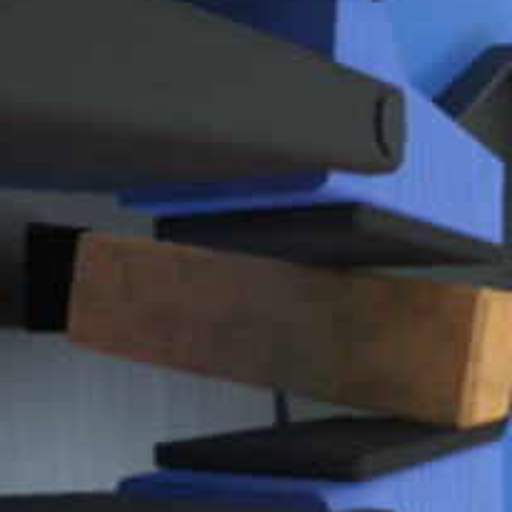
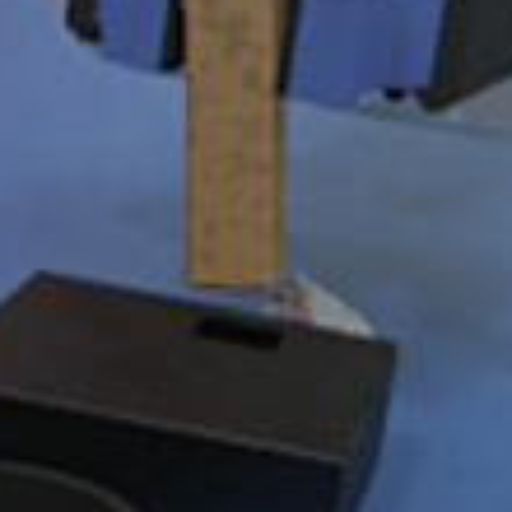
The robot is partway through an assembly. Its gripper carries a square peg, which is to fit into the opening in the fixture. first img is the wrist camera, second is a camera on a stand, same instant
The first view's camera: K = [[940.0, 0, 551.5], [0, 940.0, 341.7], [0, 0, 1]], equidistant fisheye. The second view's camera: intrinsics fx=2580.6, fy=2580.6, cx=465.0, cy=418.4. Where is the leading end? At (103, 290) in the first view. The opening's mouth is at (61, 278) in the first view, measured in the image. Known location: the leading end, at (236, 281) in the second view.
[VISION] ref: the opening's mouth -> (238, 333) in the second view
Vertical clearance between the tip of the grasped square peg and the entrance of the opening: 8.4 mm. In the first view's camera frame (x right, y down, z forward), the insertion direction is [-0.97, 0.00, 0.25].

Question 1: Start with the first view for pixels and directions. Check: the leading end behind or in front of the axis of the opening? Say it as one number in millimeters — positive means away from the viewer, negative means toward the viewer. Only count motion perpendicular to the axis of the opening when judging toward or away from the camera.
-0.6
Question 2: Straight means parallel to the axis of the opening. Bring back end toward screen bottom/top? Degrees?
Toward screen top, 9°
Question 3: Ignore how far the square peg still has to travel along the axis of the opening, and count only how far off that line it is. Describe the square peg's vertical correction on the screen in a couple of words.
Move it up
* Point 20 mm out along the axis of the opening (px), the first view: (176, 273)
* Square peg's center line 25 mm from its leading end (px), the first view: (263, 318)
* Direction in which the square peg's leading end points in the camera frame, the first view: [-0.96, -0.16, 0.24]
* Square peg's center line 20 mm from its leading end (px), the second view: (236, 160)
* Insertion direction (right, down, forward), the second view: [-0.18, 0.94, 0.28]
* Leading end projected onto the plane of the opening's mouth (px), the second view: (228, 330)
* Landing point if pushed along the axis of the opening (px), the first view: (58, 292)
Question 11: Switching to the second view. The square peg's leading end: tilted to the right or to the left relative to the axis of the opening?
Right
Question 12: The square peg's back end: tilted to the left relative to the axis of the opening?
Yes
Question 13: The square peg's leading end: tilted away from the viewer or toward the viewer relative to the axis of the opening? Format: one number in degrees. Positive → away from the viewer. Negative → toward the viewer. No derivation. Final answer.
-1
